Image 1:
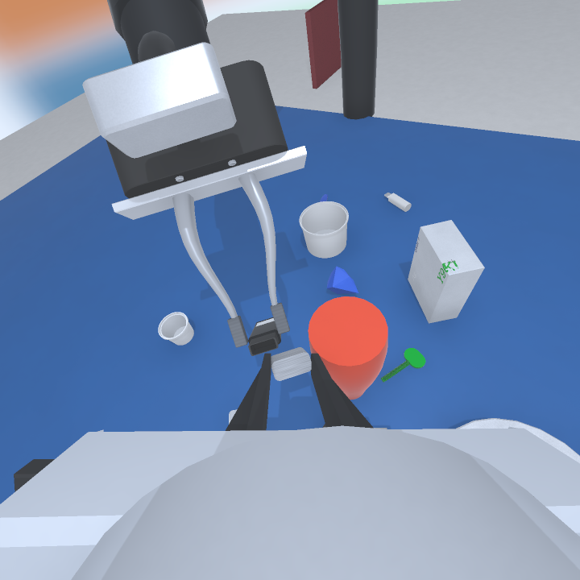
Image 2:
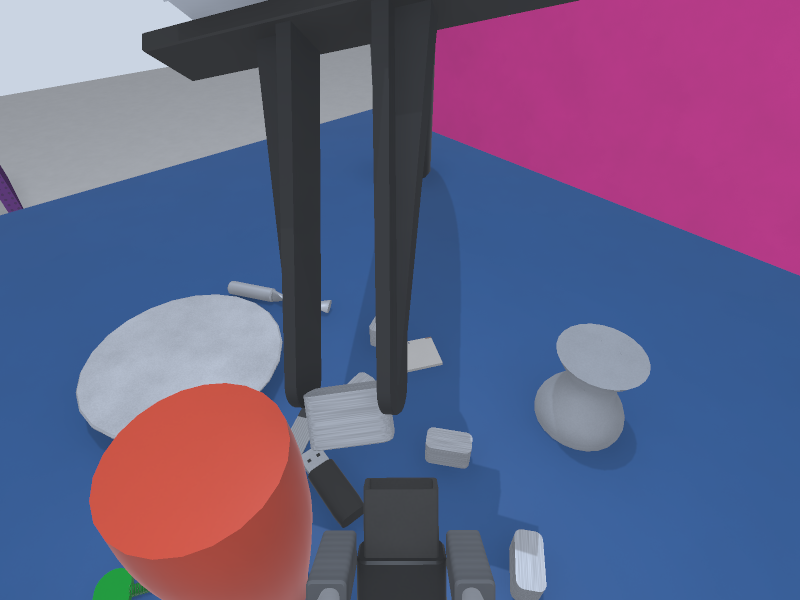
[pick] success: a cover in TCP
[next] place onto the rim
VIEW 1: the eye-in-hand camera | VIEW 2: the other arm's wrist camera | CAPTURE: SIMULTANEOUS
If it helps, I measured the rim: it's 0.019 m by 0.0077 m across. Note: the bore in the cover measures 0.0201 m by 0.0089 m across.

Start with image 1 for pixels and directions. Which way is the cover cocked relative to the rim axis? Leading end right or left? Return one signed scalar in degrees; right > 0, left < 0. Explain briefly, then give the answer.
Leading end at (288, 360)
10 mm back along its center line: (290, 364)
If it were straight, that would be at (288, 365)
The difference has a component of 2.0 px right
At about 1.65 px/mm, that's 2.0 / 1.65 = 1.2 mm
Its back end leans asin(1.2 / 10) = 7° that way, so its leading end points left
Answer: -7

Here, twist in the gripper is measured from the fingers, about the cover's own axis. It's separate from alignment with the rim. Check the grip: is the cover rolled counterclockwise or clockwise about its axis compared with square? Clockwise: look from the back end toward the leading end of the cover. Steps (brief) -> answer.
Across its leading end, its midline runs from (270, 365) to (305, 354)
Square in the fingers, that would run from (270, 360) to (306, 359)
So it's rolled about 16° counterclockwise
Answer: Counterclockwise

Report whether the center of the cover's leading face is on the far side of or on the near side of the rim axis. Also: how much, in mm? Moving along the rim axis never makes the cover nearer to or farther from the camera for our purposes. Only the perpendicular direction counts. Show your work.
Image 1: leading end at (288, 360), rim at (263, 346)
Image 2: leading end at (353, 440), rim at (400, 483)
Let g be the gap along the axis, d the offset away from image 1's camera, and s the offset to the right in image 1
s ≈ 16.6 mm
In image 1 it looks 5.0 mm out along the axis: 0.25 g + 0.95 d - 0.16 s = 5.0
In image 2 it looks 11.6 mm out along the axis: 0.93 g + 0.35 d + 0.14 s = 11.6
Solving: g = 7.7 mm, d = 6.0 mm
Answer: 6.0 mm to the far side

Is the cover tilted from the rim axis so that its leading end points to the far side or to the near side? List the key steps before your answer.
Leading end at (288, 360)
10 mm back along its center line: (290, 364)
If it were straight, that would be at (288, 365)
The difference has a component of 0.8 px to the near side
At about 1.62 px/mm, that's 0.8 / 1.62 = 0.5 mm
Its back end leans asin(0.5 / 10) = 3° that way, so its leading end points to the far side
Answer: Far side
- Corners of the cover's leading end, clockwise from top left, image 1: (268, 356), (303, 345), (308, 363), (273, 374)
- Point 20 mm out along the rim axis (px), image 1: (261, 355)
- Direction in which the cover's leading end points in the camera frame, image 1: [-0.17, -0.04, 0.99]
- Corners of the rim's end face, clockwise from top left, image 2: (365, 477), (436, 477), (438, 489), (362, 490)
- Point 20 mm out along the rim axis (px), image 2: (400, 406)
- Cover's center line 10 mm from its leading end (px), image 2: (348, 405)
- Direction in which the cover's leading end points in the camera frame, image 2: [0.14, 0.99, 0.00]
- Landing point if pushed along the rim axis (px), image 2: (354, 467)
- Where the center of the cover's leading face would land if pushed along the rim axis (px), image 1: (287, 356)
